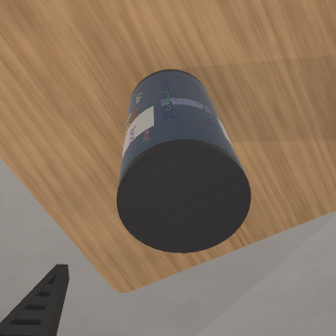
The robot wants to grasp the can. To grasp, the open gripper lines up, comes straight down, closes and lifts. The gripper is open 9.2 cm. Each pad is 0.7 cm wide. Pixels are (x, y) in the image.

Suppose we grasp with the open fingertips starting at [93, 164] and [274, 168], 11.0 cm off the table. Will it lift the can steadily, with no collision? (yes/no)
yes
